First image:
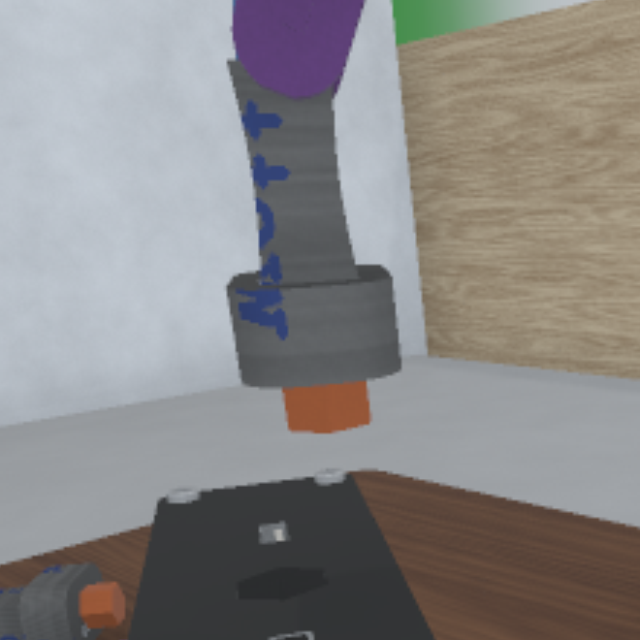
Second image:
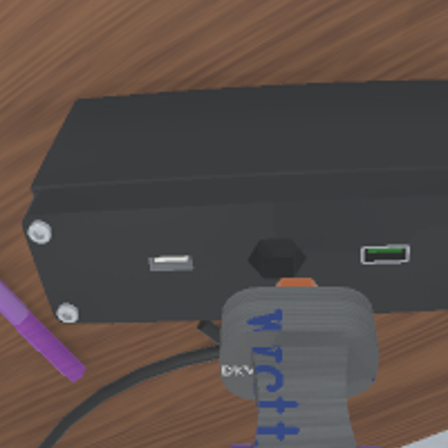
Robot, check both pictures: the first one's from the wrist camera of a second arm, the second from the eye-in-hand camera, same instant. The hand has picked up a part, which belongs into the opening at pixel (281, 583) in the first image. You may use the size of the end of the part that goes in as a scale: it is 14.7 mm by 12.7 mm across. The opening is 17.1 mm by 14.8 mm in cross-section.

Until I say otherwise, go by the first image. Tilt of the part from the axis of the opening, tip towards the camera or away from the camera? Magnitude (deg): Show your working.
If it were straight, the part would be seen about 79° from end-on
It's seen about 77° from end-on
Its rear end leans 79 - 77 = 2° towards the camera, so its tip points away from the camera
So: away, 2 deg

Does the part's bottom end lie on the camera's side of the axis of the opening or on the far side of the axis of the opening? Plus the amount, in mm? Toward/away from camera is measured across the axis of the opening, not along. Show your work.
The first image: tip at (330, 423), opening at (281, 583)
The second image: tip at (296, 296), opening at (277, 259)
Let g be the gap along the axis, d the offset away from the first image's camera, and s the offset to the right in the first image
s ≈ 11.3 mm
In the first image it looks 24.2 mm out along the axis: 0.94 g + 0.33 d - 0.01 s = 24.2
In the second image it looks 4.8 mm across the axis (right is positive): -1.0 d - 0.05 s = 4.8
Solving: g = 27.7 mm, d = -5.4 mm
So: camera's side, 5.4 mm

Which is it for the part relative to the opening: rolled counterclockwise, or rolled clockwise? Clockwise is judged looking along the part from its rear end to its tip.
clockwise

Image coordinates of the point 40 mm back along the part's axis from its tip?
(294, 158)

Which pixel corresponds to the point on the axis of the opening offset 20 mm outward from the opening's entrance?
(264, 470)

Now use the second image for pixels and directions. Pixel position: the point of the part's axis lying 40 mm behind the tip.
(302, 429)

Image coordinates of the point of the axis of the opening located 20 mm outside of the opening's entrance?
(275, 308)

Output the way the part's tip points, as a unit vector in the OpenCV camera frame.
[-0.05, -0.63, 0.77]

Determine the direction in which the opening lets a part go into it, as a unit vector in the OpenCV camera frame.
[-0.02, -0.63, 0.77]

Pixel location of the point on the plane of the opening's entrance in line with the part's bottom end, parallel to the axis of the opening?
(295, 227)

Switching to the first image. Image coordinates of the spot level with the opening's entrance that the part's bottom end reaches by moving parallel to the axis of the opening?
(351, 583)

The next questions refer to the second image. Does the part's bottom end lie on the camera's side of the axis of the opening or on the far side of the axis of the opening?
camera's side

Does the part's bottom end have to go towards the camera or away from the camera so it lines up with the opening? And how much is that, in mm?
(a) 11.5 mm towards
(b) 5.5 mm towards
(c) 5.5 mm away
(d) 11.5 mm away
d
